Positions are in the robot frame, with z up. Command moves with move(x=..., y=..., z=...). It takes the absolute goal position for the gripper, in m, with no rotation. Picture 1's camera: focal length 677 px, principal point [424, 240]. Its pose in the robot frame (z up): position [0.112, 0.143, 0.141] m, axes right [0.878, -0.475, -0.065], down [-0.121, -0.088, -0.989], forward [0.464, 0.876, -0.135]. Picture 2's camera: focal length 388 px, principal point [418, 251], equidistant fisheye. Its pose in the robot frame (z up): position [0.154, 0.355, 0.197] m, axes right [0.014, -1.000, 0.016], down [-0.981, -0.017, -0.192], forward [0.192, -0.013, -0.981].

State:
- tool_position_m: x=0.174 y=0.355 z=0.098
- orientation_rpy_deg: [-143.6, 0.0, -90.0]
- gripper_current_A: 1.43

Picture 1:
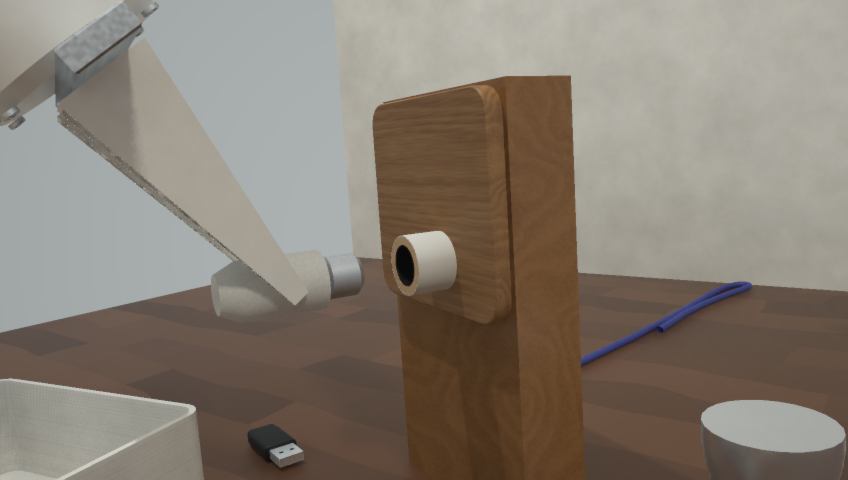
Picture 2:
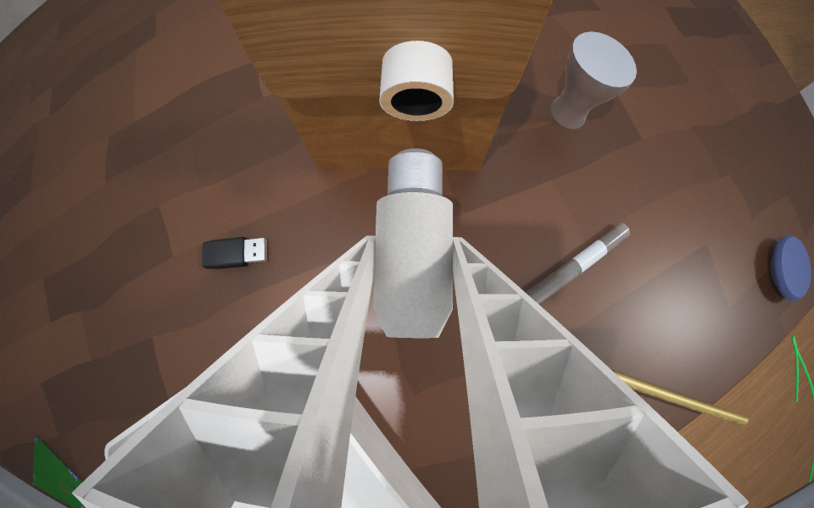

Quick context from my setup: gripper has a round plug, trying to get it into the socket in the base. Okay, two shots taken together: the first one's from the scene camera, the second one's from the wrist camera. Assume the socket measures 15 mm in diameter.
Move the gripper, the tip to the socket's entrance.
move(x=0.192, y=0.355, z=0.098)

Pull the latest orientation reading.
[-143.6, 0.0, -90.0]
